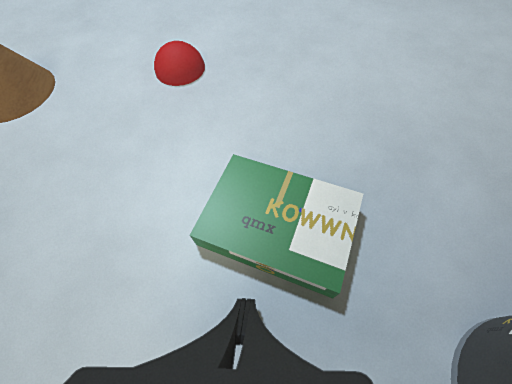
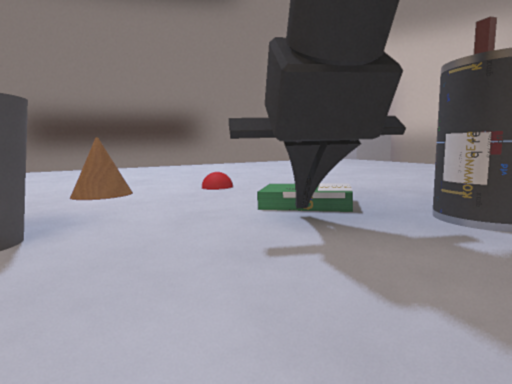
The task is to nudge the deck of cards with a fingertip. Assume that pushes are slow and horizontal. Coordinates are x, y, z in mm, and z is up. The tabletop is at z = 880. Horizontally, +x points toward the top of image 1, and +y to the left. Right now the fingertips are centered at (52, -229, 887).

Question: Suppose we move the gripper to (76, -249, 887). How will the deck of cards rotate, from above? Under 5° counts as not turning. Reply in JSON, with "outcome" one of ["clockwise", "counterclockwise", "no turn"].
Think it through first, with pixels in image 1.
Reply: The push goes from (246, 302) to (284, 254).
In image 1, it goes mostly up.
The center of mass is at (278, 219).
The push's line passes right of the center of mass.
Pushing up, right of the center of mass, turns it counterclockwise.
Answer: {"outcome": "counterclockwise"}
